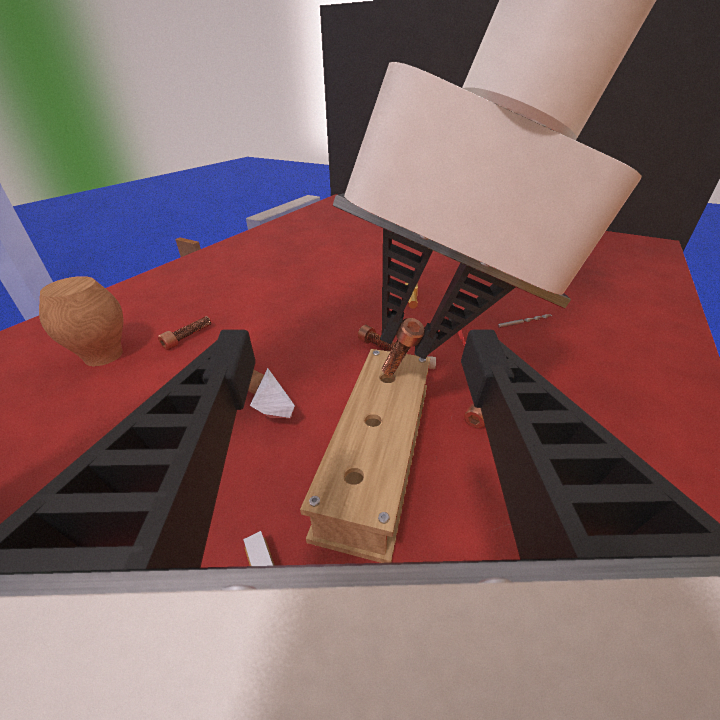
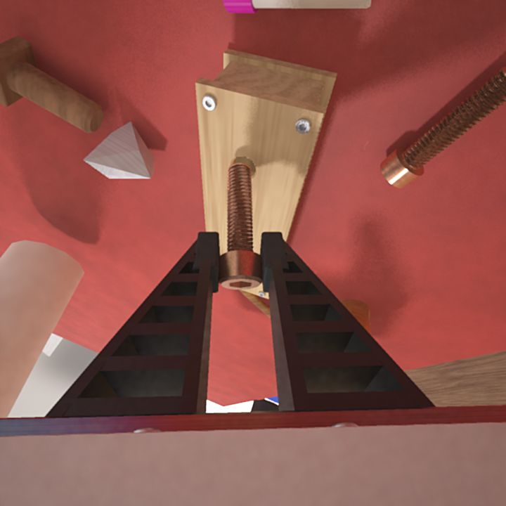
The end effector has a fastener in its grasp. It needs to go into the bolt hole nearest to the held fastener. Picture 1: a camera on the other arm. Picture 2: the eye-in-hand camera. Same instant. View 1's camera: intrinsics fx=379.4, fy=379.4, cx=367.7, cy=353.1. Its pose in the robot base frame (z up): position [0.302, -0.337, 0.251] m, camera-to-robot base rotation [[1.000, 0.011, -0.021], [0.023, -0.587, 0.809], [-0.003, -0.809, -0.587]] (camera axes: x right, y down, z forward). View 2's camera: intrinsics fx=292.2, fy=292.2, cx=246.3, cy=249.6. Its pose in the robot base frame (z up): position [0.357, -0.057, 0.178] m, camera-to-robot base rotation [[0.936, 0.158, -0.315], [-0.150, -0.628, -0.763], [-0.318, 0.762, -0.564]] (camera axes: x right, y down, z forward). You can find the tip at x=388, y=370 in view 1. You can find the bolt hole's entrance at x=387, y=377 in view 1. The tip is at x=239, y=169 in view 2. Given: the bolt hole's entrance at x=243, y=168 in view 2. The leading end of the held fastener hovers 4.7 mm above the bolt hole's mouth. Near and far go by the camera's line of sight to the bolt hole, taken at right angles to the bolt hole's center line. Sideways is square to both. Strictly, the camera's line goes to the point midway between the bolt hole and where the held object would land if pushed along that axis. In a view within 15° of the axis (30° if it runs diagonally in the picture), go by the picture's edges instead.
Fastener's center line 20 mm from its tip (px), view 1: x=397, y=353
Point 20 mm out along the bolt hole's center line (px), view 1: x=388, y=354
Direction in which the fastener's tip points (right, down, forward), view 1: [-0.27, 0.56, 0.78]
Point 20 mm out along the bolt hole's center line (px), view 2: x=226, y=199
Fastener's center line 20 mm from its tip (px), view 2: x=239, y=212
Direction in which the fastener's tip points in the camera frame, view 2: [-0.02, -0.92, 0.38]
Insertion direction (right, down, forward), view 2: [0.32, -0.76, 0.56]
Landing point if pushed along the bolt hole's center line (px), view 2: x=243, y=163
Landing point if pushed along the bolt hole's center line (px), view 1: x=388, y=375
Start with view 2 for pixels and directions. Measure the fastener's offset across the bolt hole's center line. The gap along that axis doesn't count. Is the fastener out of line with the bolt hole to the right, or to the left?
left
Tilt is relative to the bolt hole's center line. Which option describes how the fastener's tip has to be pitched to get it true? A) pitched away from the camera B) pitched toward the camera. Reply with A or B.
A
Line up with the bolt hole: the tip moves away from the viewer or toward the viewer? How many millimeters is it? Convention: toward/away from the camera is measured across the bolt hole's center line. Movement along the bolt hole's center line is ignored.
2 mm away
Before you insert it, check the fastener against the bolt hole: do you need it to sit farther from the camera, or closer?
Farther
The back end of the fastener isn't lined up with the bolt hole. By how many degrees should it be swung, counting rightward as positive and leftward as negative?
-23.3°
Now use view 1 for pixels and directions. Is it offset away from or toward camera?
Away
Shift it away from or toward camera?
Toward
